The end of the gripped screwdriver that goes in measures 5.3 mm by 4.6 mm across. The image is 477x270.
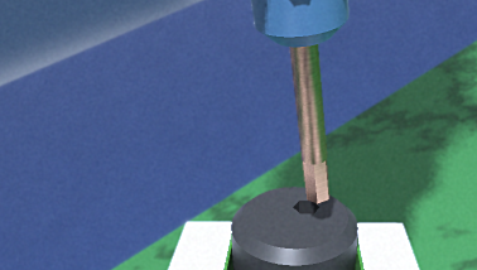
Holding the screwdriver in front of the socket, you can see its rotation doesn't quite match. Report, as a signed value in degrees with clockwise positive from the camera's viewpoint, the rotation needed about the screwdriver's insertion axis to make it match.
+23 degrees
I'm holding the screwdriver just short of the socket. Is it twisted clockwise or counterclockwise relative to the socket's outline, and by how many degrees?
Counterclockwise, 23 degrees.
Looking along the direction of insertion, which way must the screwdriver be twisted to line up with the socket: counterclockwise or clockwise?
clockwise
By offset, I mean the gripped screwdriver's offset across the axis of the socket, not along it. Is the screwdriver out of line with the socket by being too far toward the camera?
Yes
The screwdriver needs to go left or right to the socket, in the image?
Left
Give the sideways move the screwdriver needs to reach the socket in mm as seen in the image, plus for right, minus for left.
-3 mm
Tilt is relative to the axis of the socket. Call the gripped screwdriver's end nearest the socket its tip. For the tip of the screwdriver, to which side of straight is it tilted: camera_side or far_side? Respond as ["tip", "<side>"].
["tip", "far_side"]
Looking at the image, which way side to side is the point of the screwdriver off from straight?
Right
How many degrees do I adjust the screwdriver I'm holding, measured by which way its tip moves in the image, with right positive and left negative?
-6°
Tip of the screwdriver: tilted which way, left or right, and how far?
6° to the right
